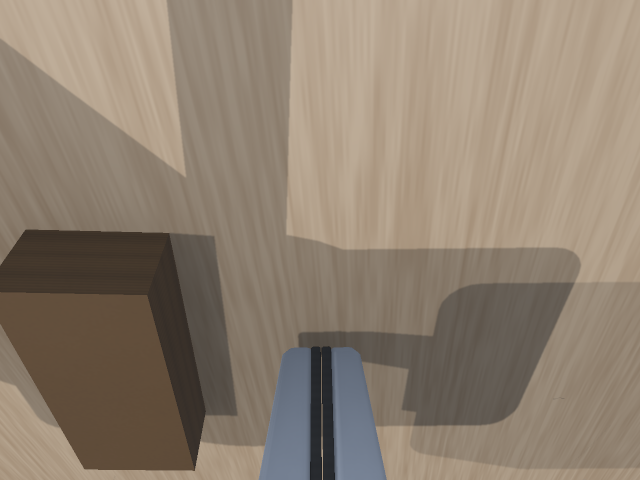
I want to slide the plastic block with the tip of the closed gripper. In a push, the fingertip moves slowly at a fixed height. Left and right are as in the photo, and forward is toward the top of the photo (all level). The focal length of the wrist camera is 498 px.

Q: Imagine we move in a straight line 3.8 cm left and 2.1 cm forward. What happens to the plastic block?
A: It slides, and turns counterclockwise by about 35° (seen from above).
